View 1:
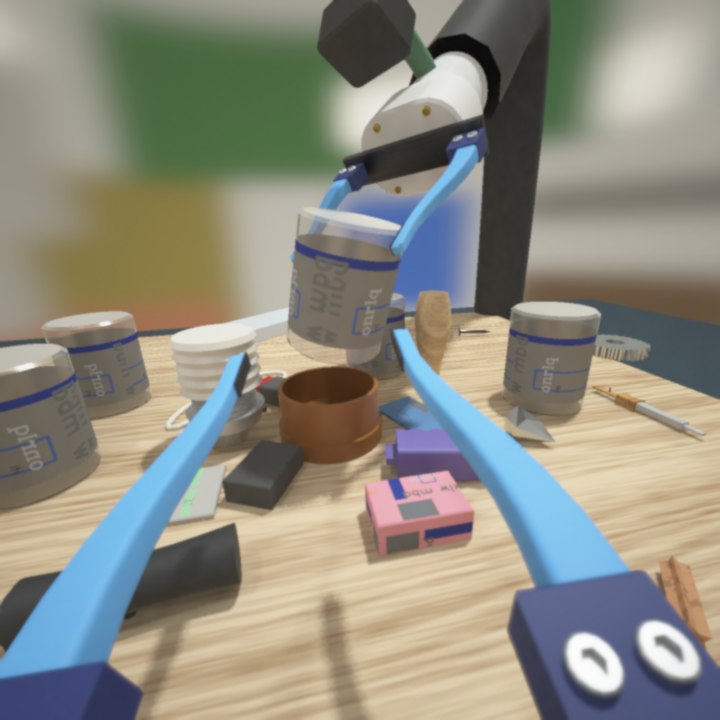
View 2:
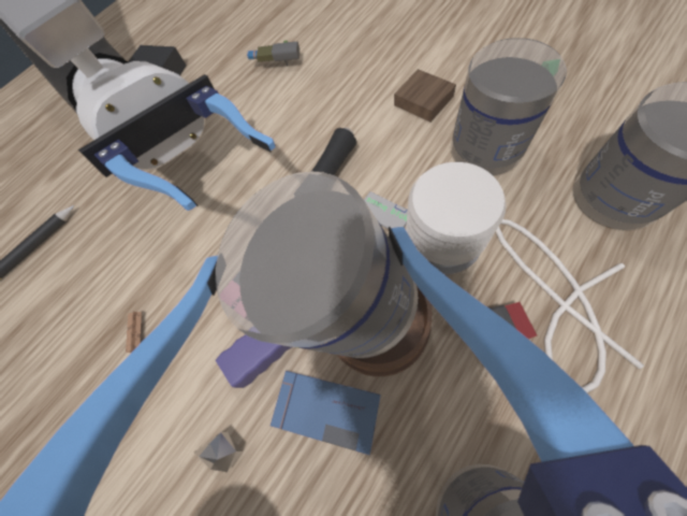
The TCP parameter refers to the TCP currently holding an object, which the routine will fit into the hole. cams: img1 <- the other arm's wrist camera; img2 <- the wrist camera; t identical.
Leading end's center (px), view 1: [333, 343]
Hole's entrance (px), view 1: [328, 383]
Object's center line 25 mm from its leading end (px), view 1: [339, 303]
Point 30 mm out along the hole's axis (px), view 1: [325, 337]
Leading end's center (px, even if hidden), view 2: [361, 299]
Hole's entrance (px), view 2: [375, 310]
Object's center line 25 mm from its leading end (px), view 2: [342, 286]
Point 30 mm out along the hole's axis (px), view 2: [372, 294]
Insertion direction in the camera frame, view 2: [0.14, 0.39, 0.91]
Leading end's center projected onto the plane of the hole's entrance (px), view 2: [365, 312]
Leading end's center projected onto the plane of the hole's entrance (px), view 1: [335, 385]
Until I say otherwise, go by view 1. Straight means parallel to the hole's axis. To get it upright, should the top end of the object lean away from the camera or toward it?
away
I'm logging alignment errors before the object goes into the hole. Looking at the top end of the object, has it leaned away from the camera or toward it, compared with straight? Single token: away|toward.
toward
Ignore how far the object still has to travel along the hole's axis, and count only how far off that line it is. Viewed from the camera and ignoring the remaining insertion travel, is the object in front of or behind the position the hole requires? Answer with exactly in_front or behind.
in_front
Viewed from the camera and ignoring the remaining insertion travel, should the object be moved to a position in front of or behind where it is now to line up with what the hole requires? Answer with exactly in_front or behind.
behind
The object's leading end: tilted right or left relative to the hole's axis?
Left
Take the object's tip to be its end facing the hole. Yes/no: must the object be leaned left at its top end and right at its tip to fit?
yes
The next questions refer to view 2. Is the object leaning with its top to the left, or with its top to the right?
Top to the left
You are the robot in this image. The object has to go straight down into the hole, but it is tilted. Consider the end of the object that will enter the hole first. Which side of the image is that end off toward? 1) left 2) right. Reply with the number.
2
